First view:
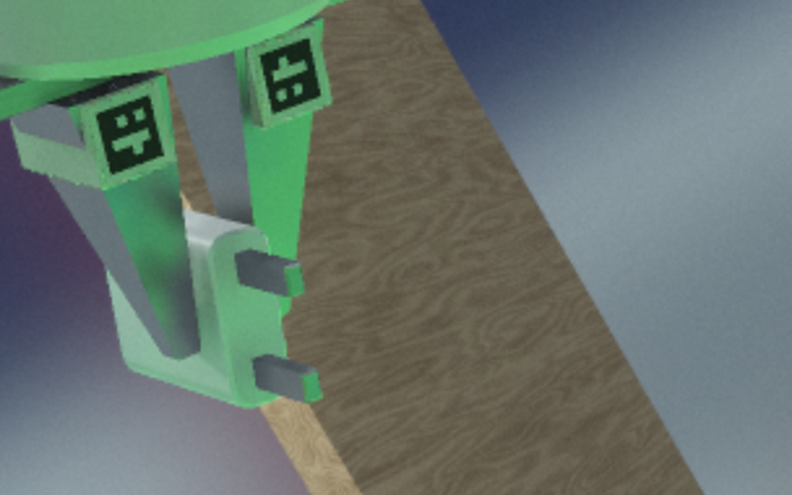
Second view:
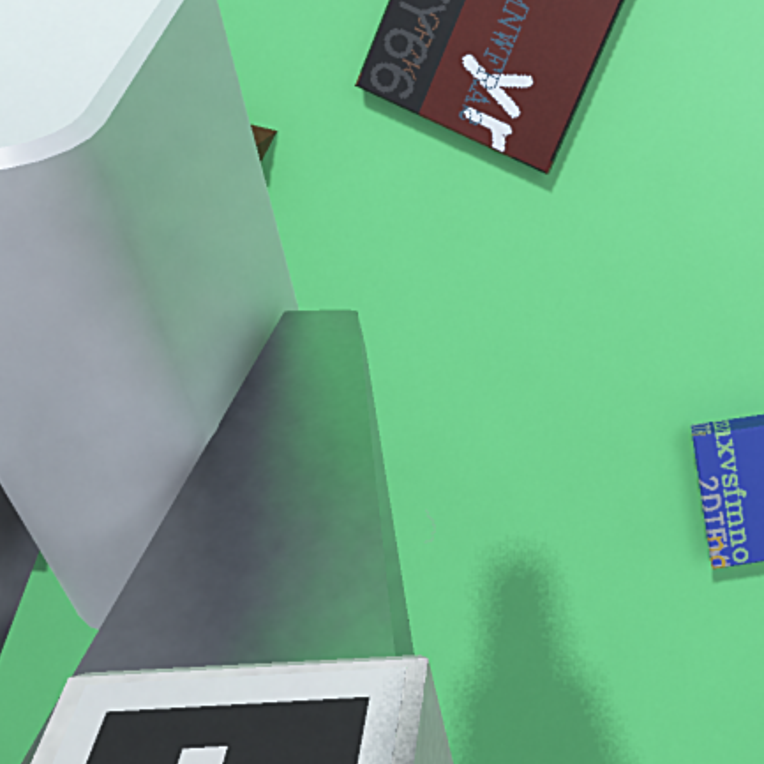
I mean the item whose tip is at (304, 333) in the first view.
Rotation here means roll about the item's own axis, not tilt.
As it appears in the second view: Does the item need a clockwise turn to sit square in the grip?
yes

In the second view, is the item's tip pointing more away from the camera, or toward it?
away
